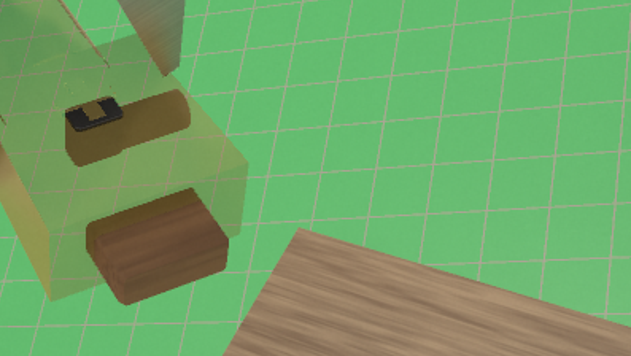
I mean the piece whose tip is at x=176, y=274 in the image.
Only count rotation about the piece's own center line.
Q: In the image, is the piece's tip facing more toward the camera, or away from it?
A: Toward
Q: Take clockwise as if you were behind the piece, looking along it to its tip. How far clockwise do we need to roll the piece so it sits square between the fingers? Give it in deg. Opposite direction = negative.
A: 25.3
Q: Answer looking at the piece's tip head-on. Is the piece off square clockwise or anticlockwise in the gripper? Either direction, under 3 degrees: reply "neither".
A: Clockwise
